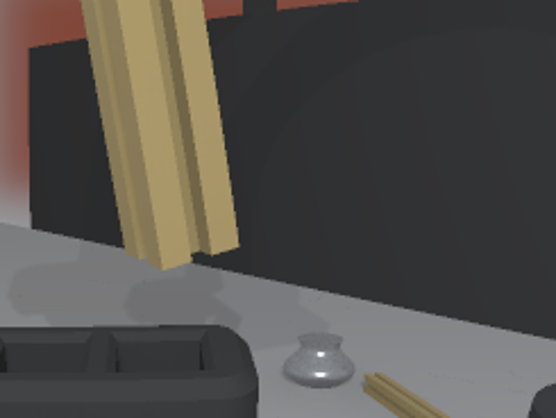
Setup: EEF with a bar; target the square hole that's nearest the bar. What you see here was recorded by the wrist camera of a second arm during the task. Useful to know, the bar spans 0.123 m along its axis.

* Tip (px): [181, 250]
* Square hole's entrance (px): [159, 350]
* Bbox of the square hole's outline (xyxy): [114, 333, 205, 368]
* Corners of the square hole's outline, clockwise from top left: [117, 334], [199, 333], [205, 366], [114, 368]
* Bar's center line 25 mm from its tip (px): [146, 38]
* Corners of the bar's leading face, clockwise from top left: [125, 253], [197, 232], [239, 246], [162, 270]
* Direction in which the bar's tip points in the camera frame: [0.16, 0.95, 0.27]
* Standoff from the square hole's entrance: 11.9 mm
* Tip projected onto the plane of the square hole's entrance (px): [181, 343]
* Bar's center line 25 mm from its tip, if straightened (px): [178, 35]
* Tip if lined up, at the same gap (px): [157, 255]
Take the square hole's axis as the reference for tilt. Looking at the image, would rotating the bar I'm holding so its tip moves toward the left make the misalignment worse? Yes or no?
No
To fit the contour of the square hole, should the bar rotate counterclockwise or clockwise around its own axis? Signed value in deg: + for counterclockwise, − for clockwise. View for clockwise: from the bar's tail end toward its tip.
-26
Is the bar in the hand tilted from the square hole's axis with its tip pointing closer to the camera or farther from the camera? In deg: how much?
0°
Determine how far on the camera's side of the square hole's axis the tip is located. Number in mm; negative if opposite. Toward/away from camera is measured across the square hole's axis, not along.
-1.9
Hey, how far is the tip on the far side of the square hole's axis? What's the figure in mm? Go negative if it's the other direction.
1.9
